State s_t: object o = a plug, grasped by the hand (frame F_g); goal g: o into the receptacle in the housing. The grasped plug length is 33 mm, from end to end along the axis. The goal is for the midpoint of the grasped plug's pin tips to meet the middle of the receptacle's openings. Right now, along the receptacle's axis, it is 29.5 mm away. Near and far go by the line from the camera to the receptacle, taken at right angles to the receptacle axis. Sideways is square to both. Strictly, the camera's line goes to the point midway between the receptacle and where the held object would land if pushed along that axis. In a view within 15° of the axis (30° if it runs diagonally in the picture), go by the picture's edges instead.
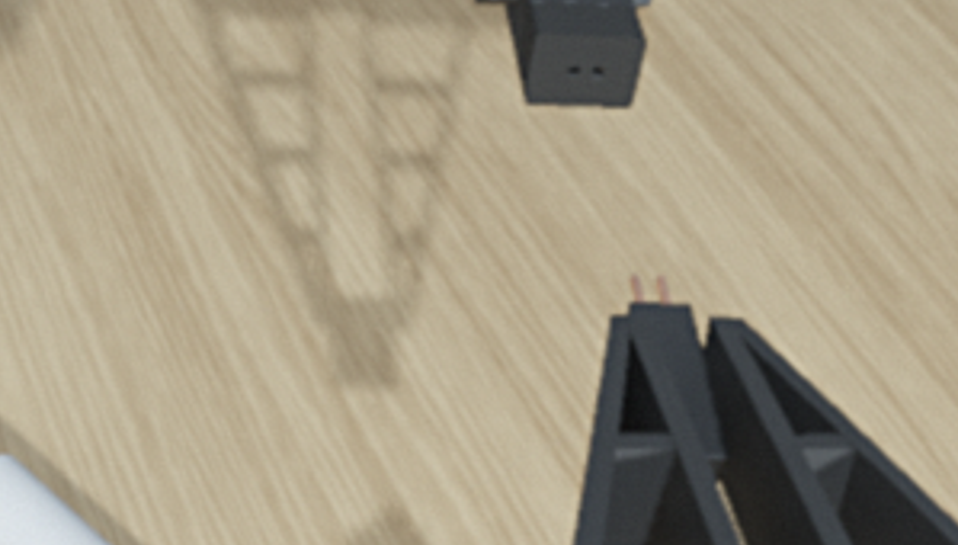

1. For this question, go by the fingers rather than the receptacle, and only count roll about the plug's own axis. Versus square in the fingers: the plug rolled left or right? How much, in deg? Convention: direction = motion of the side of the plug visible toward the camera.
Can't tell exactly from this view: probably between 20 deg left and 10 deg right. A closer look or another angle would help.
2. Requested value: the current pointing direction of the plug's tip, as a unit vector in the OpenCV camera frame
[0.06, -0.56, 0.83]
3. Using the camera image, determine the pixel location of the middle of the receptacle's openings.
x=585, y=72
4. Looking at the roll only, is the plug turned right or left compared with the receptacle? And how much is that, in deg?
Hard to tell from this view: probably between 4 deg left and 25 deg right. I'd look again from closer, or from another side.
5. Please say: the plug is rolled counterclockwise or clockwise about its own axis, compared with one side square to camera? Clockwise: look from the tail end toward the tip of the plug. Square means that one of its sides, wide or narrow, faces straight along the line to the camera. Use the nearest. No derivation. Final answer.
clockwise
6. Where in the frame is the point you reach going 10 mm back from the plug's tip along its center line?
x=660, y=331
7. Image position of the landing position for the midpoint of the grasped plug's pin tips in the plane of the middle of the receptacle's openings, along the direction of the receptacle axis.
x=609, y=130
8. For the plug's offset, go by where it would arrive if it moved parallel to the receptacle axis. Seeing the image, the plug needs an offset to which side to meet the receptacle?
The left
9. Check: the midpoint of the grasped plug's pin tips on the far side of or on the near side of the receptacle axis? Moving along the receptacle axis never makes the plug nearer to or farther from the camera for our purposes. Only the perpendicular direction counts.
far side
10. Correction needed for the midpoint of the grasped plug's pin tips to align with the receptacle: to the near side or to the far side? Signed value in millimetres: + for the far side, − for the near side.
-11.6
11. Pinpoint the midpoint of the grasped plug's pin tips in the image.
x=647, y=278
